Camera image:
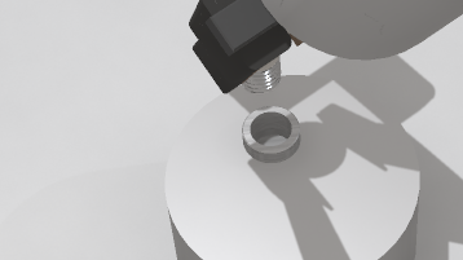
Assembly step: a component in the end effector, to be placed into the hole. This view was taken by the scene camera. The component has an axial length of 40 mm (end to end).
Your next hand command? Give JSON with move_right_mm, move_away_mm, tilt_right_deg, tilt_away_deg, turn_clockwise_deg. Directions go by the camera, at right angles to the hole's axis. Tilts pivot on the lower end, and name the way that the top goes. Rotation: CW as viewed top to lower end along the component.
{"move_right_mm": 2.2, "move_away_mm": 1.1, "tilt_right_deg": 1, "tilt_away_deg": 1, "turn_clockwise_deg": 0}
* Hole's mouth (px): (271, 128)
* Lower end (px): (260, 78)
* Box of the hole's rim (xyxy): [250, 111, 291, 146]
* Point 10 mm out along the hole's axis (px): (269, 112)
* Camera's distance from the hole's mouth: 56.8 cm
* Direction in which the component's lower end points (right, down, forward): [-0.01, 0.52, 0.85]
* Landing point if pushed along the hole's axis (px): (264, 131)
